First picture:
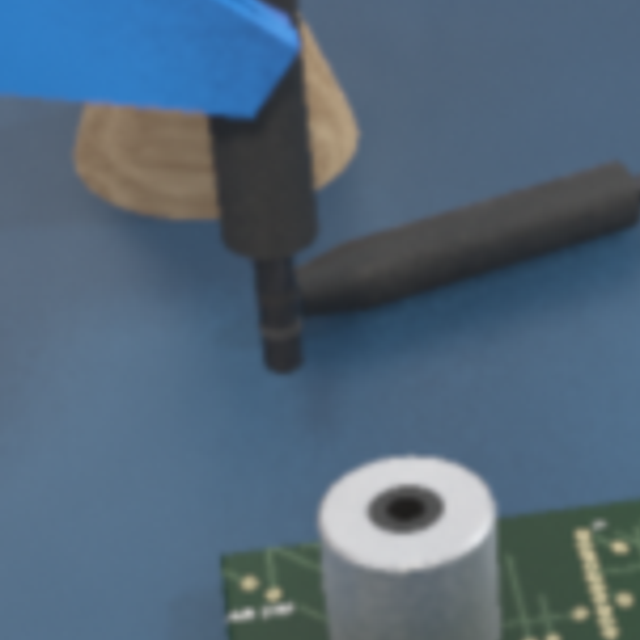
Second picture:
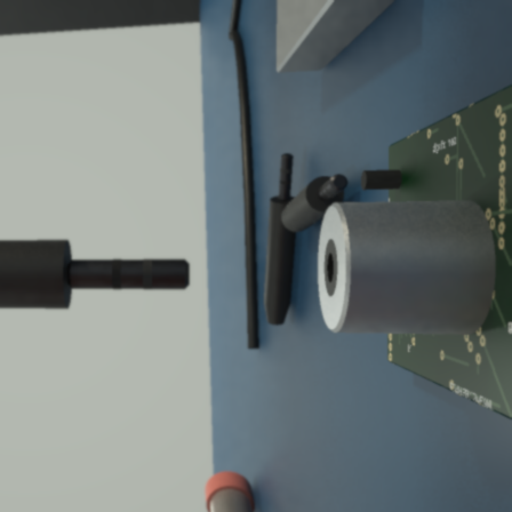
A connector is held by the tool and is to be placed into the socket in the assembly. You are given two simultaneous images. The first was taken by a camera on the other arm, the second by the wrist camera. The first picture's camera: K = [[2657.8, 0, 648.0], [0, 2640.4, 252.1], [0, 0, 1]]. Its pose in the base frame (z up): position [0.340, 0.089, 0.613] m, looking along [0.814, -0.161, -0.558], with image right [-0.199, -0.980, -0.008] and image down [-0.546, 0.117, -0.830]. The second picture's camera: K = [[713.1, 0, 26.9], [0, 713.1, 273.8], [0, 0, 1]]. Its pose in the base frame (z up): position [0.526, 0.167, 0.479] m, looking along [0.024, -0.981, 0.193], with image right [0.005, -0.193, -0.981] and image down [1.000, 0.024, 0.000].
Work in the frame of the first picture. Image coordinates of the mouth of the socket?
(406,509)

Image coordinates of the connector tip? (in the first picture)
(284,366)

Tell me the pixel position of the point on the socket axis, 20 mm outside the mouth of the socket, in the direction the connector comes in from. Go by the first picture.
(392,330)

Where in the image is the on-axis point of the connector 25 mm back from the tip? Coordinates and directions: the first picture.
(258,120)

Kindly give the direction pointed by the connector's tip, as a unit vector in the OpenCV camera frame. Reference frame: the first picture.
[0.01, 0.83, 0.56]

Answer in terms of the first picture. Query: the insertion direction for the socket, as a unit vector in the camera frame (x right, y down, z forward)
[0.01, 0.83, 0.56]

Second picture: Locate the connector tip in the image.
(189,274)

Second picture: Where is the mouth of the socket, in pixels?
(330,267)

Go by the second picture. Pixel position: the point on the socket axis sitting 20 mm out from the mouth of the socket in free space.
(164,268)

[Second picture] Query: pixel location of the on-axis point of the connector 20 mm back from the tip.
(18,274)

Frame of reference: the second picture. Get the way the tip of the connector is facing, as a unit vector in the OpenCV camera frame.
[0.98, 0.00, -0.19]

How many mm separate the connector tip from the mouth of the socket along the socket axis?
17.2 mm

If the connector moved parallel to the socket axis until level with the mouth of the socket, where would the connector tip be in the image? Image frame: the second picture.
(350,274)

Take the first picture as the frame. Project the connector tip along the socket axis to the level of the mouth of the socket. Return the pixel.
(300,519)
